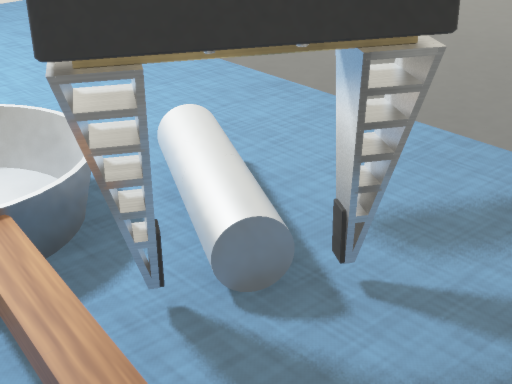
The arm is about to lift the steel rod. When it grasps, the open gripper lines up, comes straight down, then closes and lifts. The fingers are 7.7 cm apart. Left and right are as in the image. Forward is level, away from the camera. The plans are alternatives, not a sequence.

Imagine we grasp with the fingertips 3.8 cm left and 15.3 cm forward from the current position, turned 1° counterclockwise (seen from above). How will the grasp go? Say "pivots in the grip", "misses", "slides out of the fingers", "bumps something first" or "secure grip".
slides out of the fingers

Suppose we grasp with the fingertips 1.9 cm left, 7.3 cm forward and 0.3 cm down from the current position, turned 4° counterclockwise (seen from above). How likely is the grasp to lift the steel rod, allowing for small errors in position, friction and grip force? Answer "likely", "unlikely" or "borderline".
likely

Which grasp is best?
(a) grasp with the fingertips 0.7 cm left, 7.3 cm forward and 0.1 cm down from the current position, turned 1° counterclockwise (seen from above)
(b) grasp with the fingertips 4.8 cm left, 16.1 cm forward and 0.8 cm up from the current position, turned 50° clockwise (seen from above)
(a)

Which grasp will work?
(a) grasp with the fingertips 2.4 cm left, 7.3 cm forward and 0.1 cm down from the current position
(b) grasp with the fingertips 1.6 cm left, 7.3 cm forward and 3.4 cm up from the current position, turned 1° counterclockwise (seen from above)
(a)

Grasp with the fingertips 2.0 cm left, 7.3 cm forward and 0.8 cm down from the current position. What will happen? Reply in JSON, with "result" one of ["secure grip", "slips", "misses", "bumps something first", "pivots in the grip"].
{"result": "secure grip"}

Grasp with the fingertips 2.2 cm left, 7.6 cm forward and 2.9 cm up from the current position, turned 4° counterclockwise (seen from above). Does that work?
No

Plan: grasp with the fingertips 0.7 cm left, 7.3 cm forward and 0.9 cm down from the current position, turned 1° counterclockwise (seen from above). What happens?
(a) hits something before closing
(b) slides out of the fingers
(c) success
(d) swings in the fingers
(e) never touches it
c
